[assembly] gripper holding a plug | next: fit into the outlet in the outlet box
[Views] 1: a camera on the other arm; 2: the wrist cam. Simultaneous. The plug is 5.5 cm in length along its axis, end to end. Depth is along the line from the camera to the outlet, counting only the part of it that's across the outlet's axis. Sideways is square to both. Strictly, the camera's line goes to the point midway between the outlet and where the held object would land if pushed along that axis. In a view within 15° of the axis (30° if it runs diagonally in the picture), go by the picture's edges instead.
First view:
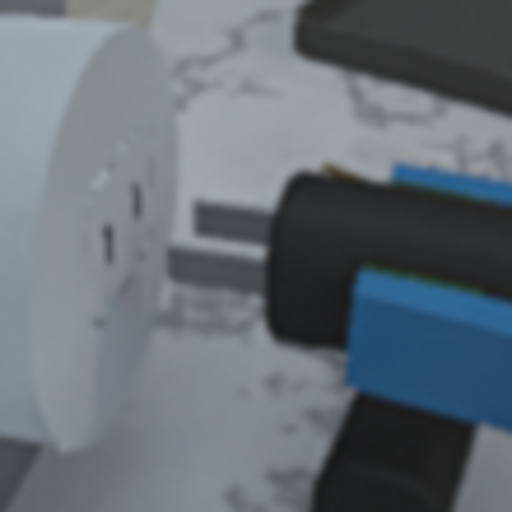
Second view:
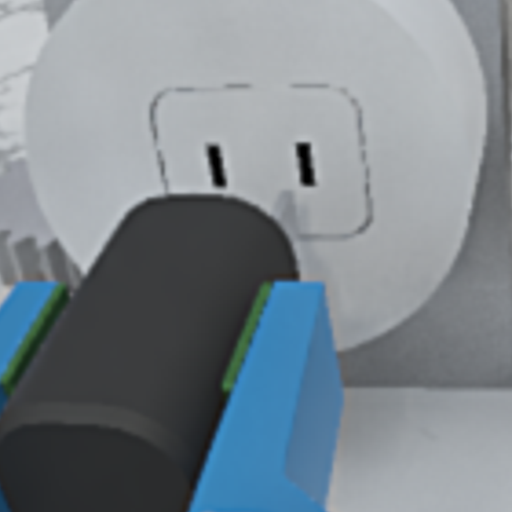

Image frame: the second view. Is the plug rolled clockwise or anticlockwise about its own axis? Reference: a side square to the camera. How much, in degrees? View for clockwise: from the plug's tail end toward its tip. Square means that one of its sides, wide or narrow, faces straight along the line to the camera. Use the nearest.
anticlockwise, 32.9°

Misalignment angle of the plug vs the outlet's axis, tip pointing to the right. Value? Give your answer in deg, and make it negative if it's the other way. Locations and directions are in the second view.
0.5

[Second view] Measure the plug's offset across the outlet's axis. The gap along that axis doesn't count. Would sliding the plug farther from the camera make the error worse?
Yes

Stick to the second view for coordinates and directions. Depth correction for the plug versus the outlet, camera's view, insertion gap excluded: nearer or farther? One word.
nearer

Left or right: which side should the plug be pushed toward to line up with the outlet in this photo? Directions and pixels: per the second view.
left

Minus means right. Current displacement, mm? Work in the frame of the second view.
-0.8 mm

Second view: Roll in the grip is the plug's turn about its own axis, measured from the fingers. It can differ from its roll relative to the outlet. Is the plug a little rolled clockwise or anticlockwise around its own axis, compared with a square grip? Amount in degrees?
0.0°

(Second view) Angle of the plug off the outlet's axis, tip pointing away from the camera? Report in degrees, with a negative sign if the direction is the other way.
1.0
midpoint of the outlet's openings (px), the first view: x=123, y=221
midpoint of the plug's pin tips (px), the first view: x=181, y=238
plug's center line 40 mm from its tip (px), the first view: x=448, y=283
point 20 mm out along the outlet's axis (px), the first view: x=252, y=241
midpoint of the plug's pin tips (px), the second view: x=244, y=210
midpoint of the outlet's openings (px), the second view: x=260, y=165
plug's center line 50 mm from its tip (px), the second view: x=115, y=476
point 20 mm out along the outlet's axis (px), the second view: x=219, y=246
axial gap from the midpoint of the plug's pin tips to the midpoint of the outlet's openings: 9.1 mm
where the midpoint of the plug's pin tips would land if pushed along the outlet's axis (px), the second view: x=262, y=175
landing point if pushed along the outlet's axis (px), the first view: x=123, y=229

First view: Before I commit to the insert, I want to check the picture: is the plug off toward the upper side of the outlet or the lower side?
It's off toward the lower side in the picture.

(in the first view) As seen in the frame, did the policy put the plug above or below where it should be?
Below
